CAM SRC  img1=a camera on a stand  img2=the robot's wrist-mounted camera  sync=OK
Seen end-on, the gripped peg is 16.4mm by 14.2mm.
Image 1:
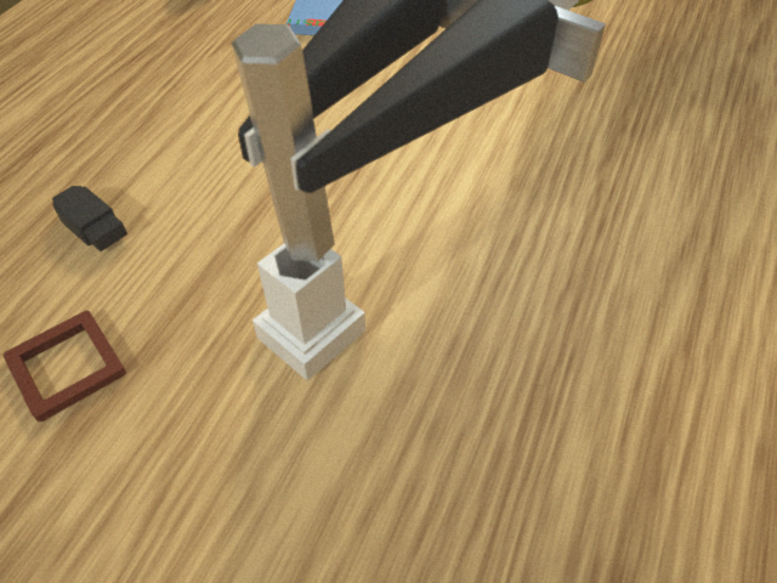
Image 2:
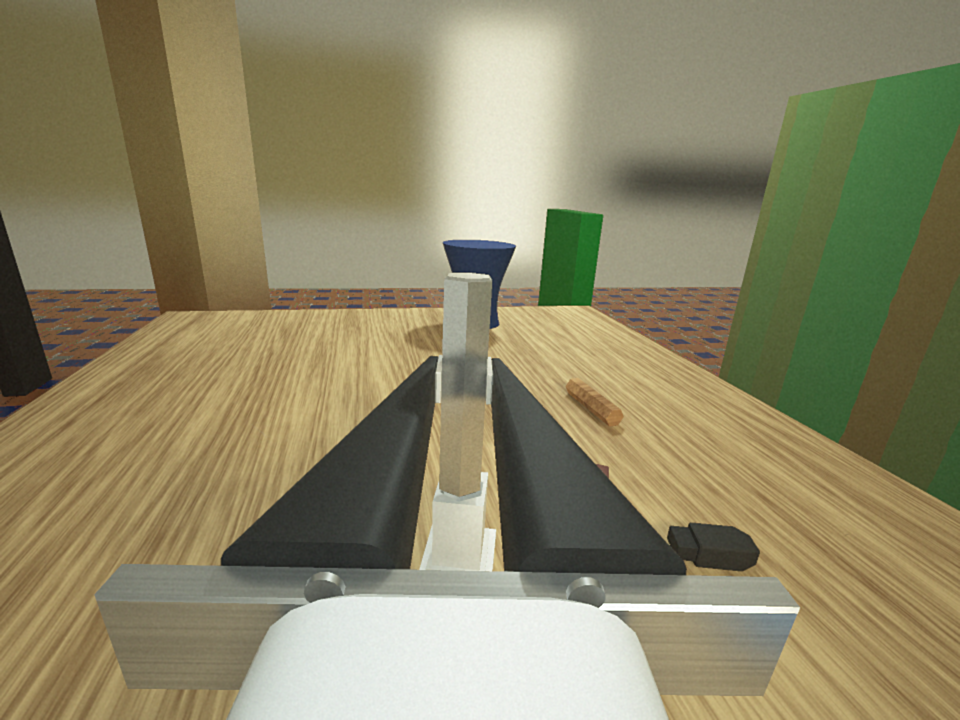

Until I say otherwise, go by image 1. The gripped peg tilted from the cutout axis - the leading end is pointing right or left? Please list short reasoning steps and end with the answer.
Leading end at [309, 244]
50 mm back along its center line: [282, 120]
If it were straight, that would be at [290, 114]
The difference has a component of 9.2 px left
At about 3.93 px/mm, that's 9.2 / 3.93 = 2.3 mm
Its top leans asin(2.3 / 50) = 3° that way, so its leading end points right
So: Right
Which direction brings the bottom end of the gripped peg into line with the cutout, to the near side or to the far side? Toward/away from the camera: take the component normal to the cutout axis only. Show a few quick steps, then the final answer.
Image 1: leading end at [309, 244], cutout at [299, 259]
Image 2: leading end at [459, 485], cutout at [461, 486]
Let g be the gap along the axis, d the offset away from image 1's camera, and s the offset to the right in image 1
s ≈ 3.8 mm
In image 1 it looks 4.2 mm out along the axis: 0.66 g + 0.75 d - 0.01 s = 4.2
In image 2 it looks 0.3 mm out along the axis: 0.81 g - 0.4 d - 0.43 s = 0.3
Solving: g = 3.6 mm, d = 2.5 mm
So: Near side
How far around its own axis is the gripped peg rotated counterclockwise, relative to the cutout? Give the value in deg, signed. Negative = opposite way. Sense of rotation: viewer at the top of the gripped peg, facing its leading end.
7
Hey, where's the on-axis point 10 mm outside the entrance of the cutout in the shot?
[296, 238]
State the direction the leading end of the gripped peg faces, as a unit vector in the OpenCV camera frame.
[0.04, 0.58, 0.82]
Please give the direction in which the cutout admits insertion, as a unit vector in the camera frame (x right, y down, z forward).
[0.00, 0.61, 0.79]
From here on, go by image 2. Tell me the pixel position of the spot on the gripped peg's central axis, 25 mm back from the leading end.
[462, 420]
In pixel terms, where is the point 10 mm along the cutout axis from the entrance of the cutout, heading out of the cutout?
[462, 462]
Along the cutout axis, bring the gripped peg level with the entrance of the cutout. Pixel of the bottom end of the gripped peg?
[459, 493]
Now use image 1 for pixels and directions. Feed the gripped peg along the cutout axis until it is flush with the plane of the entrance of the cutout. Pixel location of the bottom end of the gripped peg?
[310, 252]
